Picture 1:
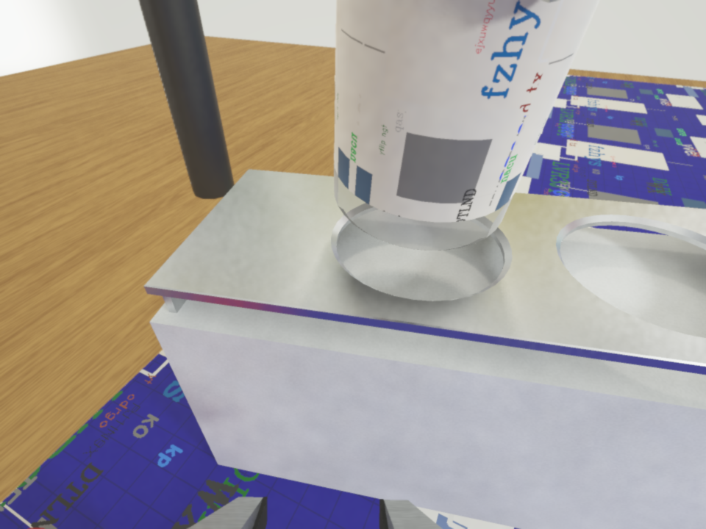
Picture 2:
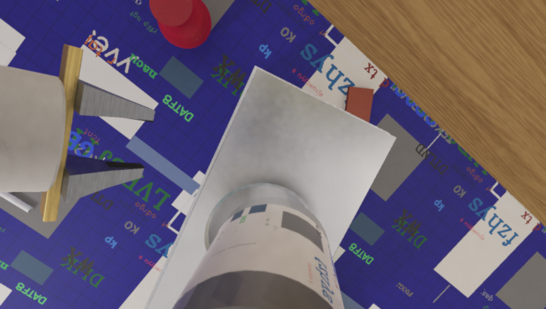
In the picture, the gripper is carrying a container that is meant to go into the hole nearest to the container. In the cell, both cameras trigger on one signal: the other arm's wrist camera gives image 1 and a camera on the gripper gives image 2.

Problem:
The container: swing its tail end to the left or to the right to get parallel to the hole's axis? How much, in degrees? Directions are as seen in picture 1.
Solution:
3.9° left
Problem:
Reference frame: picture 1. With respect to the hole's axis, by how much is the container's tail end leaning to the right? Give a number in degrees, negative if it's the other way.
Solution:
3.9
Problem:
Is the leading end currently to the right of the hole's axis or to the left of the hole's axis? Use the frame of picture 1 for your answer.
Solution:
left
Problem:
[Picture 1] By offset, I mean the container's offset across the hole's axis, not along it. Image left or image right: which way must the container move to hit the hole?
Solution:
Image right
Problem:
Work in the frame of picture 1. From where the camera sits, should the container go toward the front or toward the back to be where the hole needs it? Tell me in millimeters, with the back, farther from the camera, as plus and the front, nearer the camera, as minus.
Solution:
-5 mm
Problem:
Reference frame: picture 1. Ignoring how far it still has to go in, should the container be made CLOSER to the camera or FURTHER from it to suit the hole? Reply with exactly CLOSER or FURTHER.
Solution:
CLOSER
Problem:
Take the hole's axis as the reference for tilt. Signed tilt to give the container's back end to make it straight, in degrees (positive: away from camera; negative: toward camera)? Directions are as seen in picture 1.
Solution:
+7.7°
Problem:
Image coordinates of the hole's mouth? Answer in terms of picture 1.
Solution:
(419, 239)
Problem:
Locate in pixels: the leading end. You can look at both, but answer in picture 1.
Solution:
(417, 195)
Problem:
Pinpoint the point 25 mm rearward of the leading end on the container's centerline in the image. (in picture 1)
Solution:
(431, 129)
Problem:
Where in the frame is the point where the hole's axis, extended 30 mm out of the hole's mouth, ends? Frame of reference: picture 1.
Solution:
(430, 162)
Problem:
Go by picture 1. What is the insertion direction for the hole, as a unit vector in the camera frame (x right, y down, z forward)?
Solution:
[0.00, 0.77, 0.64]
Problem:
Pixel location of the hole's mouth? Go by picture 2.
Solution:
(261, 237)
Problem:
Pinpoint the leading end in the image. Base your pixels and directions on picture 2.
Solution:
(272, 249)
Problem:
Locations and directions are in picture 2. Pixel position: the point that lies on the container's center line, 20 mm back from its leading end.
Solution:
(269, 269)
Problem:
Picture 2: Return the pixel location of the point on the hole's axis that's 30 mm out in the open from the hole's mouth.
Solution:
(263, 265)
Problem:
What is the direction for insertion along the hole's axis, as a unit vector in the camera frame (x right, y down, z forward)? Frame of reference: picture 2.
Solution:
[-0.07, -0.17, 0.98]
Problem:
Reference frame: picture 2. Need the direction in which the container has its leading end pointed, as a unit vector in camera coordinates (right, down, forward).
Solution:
[0.08, -0.17, 0.98]
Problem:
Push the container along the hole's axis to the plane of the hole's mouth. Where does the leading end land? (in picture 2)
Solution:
(270, 236)
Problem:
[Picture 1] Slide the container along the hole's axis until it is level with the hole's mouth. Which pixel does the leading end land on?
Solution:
(412, 231)
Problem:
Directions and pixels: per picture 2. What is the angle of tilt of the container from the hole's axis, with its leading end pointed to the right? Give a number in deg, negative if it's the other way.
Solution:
8.6
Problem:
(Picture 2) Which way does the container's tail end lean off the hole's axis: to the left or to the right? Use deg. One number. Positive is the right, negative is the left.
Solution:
-8.6
